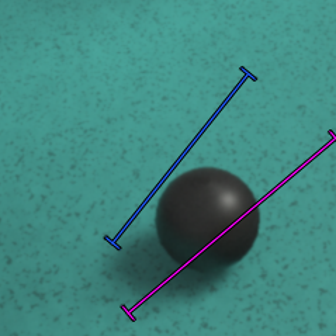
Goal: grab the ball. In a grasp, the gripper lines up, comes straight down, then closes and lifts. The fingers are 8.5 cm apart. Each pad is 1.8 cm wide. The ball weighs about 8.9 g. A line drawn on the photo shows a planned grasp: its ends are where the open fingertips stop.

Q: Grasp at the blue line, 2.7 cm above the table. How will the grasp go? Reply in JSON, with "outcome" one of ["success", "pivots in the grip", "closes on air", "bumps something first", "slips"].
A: {"outcome": "slips"}
